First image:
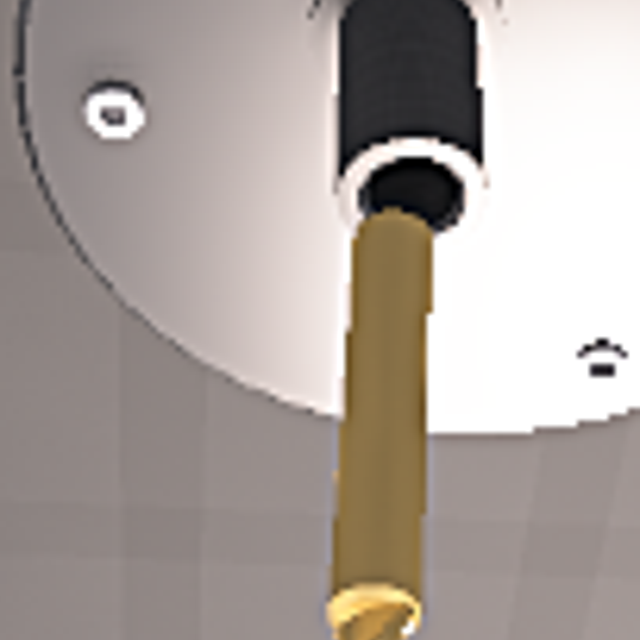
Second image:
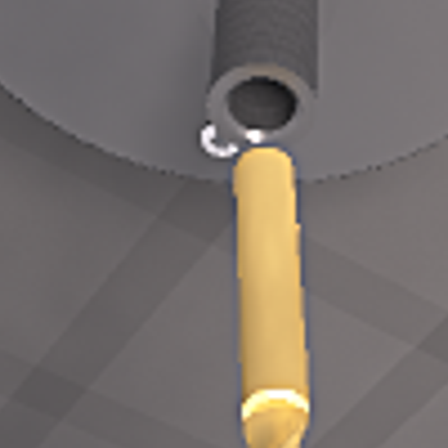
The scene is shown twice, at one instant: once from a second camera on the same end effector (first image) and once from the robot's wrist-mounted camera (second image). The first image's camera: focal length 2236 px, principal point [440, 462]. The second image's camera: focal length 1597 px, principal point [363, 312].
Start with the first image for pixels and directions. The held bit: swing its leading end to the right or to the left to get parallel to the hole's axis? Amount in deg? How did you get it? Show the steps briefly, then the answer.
Leading end at [393, 235]
30 mm back along its center line: [375, 594]
If it were straight, that would be at [401, 581]
The difference has a component of 26.2 px to the left
At about 17.59 px/mm, that's 26.2 / 17.59 = 1.5 mm
Its tail end leans asin(1.5 / 30) = 3° that way, so its leading end points to the right
Answer: Left, 3 deg
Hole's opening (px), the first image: [412, 199]
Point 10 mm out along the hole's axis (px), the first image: [416, 297]
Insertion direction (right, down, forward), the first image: [-0.03, -0.72, 0.69]
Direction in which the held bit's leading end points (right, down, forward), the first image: [0.02, -0.75, 0.66]
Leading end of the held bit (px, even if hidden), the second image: [264, 166]
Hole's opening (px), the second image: [261, 109]
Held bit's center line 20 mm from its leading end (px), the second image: [271, 313]
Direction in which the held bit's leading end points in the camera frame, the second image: [-0.07, -0.68, 0.73]
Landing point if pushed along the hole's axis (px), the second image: [266, 128]
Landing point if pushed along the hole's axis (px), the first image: [392, 179]
